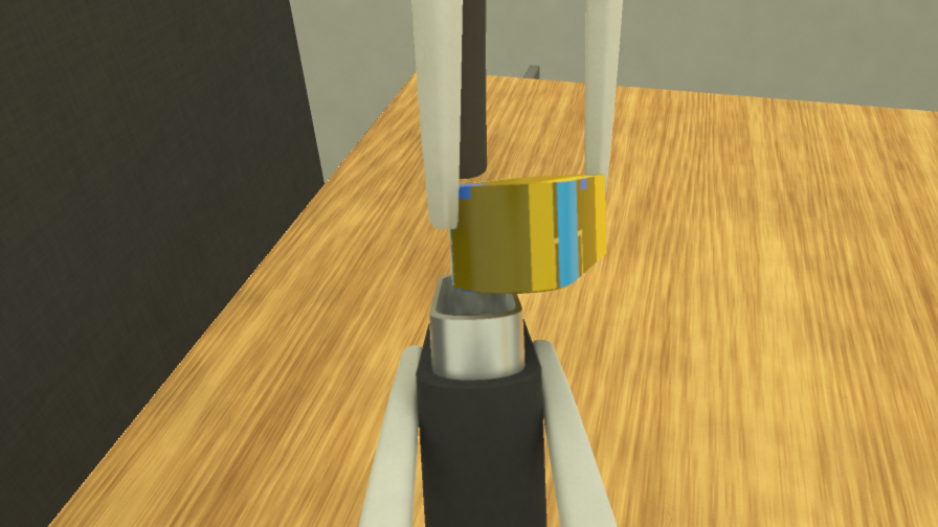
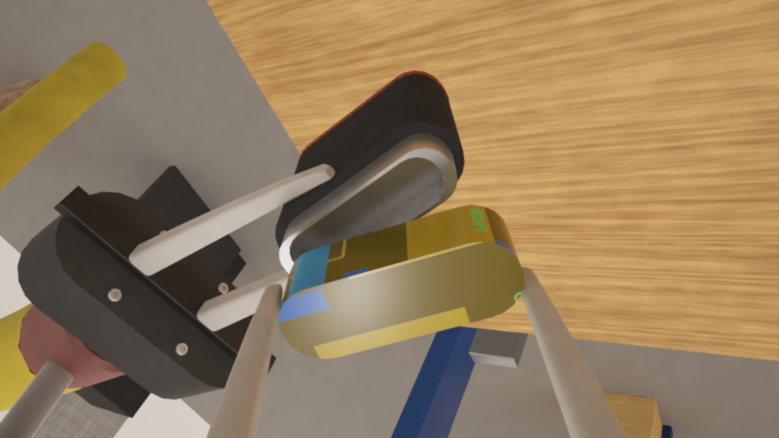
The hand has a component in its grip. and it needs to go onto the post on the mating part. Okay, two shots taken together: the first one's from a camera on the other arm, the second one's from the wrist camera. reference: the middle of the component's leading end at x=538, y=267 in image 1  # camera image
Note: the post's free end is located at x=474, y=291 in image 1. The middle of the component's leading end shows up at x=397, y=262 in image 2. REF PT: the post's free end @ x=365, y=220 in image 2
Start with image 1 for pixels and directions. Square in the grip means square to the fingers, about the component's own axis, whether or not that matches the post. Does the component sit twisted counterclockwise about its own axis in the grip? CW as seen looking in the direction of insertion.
Yes

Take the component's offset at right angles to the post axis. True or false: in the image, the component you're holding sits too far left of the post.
False

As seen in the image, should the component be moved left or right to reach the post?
Left

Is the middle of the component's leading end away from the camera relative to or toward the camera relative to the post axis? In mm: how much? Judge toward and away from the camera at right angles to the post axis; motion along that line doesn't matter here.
1.2 mm away

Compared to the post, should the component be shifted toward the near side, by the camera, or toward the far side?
Toward the near side, 1.2 mm.

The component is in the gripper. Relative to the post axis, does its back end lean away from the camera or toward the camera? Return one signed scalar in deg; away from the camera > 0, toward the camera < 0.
0

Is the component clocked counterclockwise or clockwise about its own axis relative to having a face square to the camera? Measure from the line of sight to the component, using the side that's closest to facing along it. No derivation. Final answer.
Clockwise

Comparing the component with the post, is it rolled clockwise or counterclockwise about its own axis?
Clockwise

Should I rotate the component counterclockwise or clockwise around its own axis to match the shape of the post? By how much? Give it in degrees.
19° counterclockwise
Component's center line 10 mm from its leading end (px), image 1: x=537, y=221
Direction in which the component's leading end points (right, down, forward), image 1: [0.05, 0.99, 0.14]
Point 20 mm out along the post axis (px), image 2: x=362, y=259
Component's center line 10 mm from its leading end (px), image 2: x=398, y=282
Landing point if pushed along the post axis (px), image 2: x=397, y=253
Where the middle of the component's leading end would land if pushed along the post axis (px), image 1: x=539, y=287
